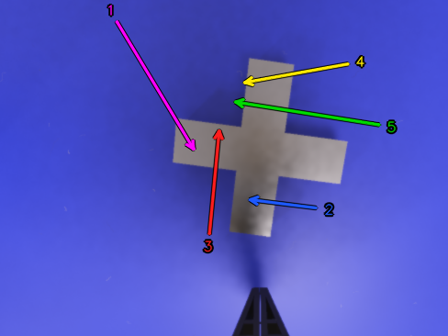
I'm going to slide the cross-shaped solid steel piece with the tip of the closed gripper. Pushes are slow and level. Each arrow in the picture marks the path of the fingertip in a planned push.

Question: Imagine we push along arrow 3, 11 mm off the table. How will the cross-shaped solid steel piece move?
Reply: It slides, and turns clockwise by about 30° (seen from above).

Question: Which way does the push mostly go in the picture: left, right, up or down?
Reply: up
